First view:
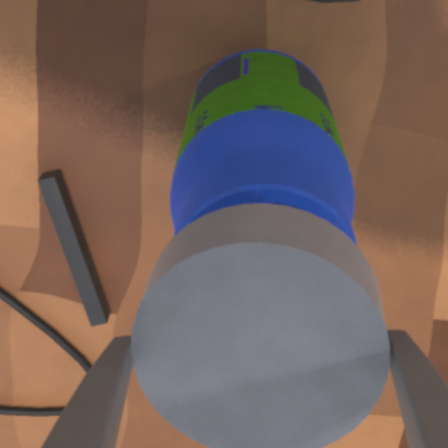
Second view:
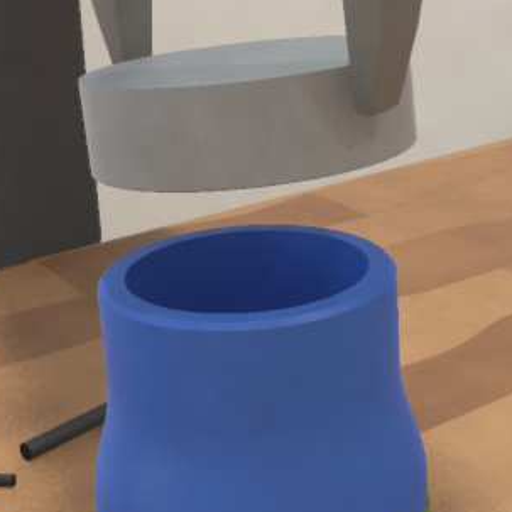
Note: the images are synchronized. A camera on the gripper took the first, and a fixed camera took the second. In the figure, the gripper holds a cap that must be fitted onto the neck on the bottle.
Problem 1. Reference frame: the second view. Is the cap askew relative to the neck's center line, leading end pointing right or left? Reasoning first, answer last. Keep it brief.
Leading end at [254, 153]
10 mm back along its center line: [247, 97]
If it were straight, that would be at [250, 97]
The difference has a component of 2.7 px left
At about 5.71 px/mm, that's 2.7 / 5.71 = 0.5 mm
Its tail end leans asin(0.5 / 10) = 3° that way, so its leading end points right
=> Right

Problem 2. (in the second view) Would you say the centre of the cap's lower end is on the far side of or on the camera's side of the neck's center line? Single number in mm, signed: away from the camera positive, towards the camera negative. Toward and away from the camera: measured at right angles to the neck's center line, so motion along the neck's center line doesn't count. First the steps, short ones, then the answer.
The second view: leading end at [254, 153], neck at [246, 268]
The first view: leading end at [263, 307], neck at [264, 272]
Let g be the gap along the axis, d the offset away from the second view's camera, and s the offset to the right in the second view
s ≈ 2.7 mm
In the second view it looks 20.2 mm out along the axis: 0.94 g + 0.33 d = 20.2
In the first view it looks 8.2 mm out along the axis: 0.57 g - 0.56 d - 0.6 s = 8.2
Solving: g = 20.4 mm, d = 3.2 mm
=> +3.2

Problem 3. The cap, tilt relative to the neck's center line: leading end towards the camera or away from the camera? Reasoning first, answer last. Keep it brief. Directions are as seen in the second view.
If it were straight, the cap would be seen about 76° from end-on
It's seen about 79° from end-on
Its tail end leans 79 - 76 = 3° away from the camera, so its leading end points towards the camera
=> Towards

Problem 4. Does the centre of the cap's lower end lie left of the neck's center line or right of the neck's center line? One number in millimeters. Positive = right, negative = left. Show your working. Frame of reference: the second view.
Leading end at [254, 153], neck at [246, 268]
Gap along the axis ≈ 20.2 mm
Pushed straight on, it lands at [261, 261]
Its miss has a component of 14.9 px right
Scale that way ≈ 5.55 px/mm
Offset = 14.9 / 5.55 = 2.7 mm
=> +2.7
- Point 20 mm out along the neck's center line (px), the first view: [266, 320]
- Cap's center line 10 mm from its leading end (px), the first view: [260, 335]
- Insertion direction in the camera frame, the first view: [-0.02, -0.29, 0.96]
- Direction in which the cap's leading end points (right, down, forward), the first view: [0.06, -0.28, 0.96]
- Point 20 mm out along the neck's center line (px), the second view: [239, 160]
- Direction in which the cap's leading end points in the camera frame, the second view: [0.11, 0.97, 0.22]
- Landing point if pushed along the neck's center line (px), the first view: [262, 259]

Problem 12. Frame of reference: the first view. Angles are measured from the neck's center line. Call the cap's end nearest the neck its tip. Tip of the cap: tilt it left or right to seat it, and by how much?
Left by 4°

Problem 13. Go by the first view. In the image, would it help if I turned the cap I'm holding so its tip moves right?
No

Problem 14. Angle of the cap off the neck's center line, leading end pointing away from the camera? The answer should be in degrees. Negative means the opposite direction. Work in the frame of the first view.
0

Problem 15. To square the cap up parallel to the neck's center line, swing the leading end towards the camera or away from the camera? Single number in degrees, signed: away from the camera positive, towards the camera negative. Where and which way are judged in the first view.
0
